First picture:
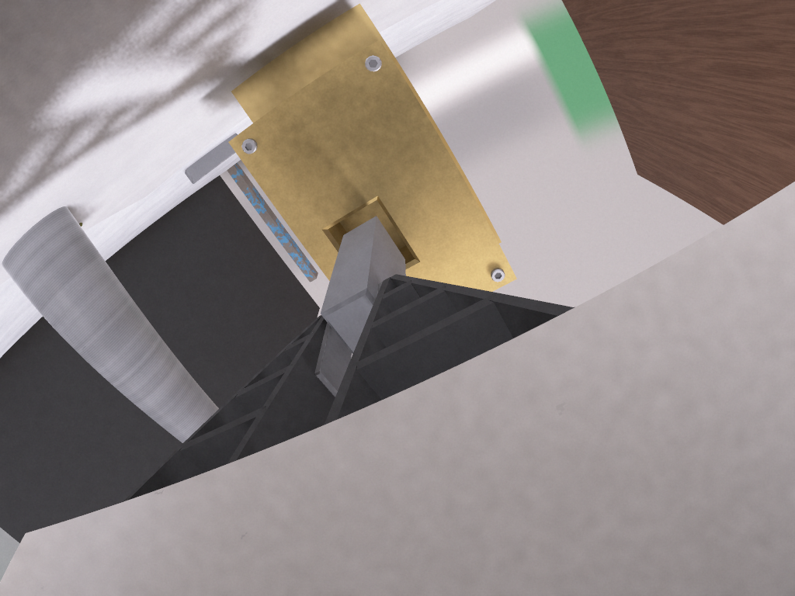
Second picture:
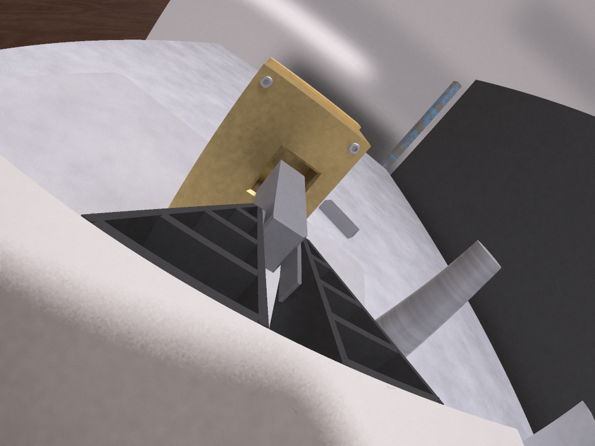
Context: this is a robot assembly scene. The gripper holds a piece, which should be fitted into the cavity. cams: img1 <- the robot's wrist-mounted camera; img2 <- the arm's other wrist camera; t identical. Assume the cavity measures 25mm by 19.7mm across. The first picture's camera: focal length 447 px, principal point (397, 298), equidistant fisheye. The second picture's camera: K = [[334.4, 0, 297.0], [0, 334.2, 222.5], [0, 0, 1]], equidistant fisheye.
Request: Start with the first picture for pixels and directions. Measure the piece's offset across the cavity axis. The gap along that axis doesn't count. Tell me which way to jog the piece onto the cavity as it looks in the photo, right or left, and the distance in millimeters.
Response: Left, 1.1 millimeters
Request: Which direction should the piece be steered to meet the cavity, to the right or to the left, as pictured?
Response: It should be steered to the left.
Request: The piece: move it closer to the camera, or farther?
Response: Farther
